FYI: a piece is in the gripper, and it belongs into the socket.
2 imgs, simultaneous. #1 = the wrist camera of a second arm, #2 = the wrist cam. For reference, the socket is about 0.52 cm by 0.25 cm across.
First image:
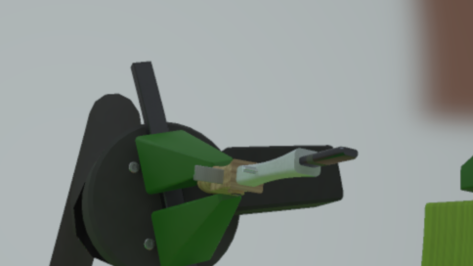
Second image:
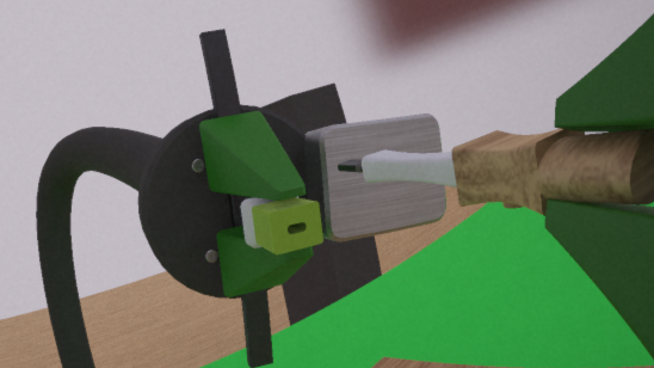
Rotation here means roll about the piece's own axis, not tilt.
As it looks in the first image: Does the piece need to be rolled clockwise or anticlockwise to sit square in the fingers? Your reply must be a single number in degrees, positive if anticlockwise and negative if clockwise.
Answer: +18
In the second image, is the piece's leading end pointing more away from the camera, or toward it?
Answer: away
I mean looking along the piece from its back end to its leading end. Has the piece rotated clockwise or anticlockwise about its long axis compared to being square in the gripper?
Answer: anticlockwise
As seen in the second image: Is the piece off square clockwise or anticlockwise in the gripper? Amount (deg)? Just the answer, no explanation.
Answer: anticlockwise, 18°
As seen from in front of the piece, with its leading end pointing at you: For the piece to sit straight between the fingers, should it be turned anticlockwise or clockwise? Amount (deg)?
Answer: anticlockwise, 18°
